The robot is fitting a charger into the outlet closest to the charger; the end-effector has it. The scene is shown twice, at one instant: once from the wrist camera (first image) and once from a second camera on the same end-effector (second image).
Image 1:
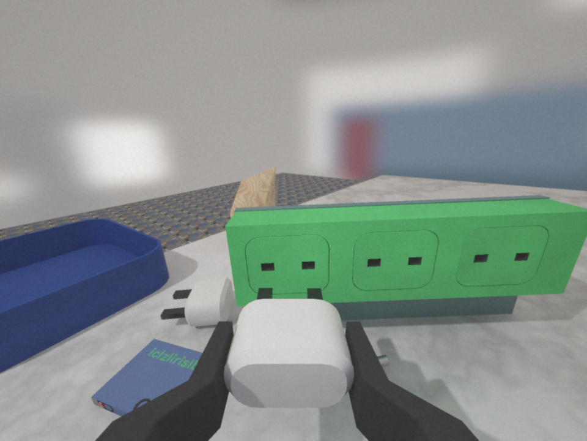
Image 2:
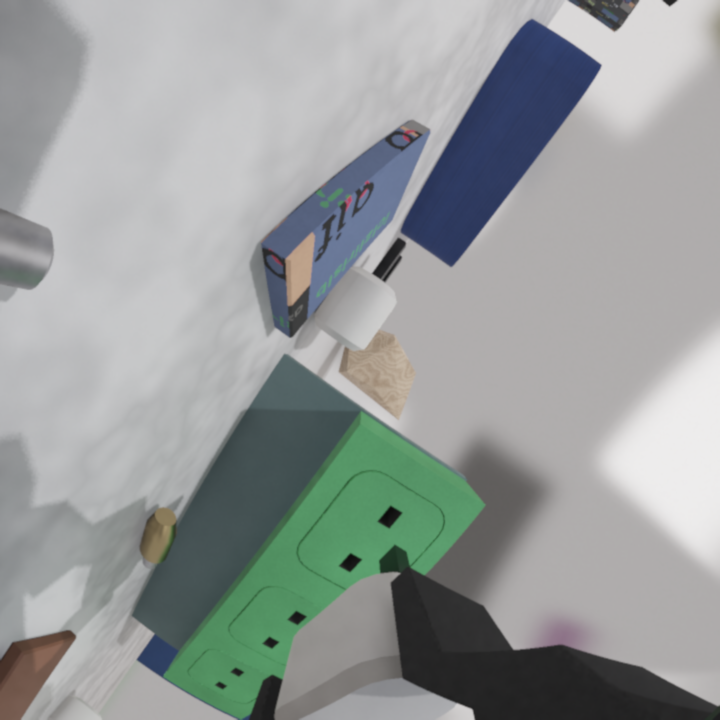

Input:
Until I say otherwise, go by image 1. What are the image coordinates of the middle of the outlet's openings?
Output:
[288, 266]
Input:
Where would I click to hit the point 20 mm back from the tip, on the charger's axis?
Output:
[289, 323]
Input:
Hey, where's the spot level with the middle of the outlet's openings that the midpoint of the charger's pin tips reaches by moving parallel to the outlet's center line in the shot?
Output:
[290, 267]
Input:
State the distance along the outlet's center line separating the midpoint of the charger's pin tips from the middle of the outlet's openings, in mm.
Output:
20.9
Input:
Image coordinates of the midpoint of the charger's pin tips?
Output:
[289, 291]
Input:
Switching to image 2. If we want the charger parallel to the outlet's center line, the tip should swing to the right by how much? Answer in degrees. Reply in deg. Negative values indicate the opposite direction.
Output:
0.0
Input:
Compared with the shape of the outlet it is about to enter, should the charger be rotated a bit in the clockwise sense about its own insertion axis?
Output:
No
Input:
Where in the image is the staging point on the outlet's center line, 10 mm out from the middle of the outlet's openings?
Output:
[370, 557]
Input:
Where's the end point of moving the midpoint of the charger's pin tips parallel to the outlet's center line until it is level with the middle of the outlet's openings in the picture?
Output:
[365, 542]
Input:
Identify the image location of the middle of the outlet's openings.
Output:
[369, 541]
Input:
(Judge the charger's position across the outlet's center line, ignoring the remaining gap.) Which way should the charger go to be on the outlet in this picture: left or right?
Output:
right
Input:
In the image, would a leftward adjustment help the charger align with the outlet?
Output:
No
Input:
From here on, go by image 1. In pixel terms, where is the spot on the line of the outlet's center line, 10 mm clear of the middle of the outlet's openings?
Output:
[287, 276]
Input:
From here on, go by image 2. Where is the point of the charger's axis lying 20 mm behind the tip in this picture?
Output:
[366, 631]
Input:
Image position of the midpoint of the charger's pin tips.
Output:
[366, 580]
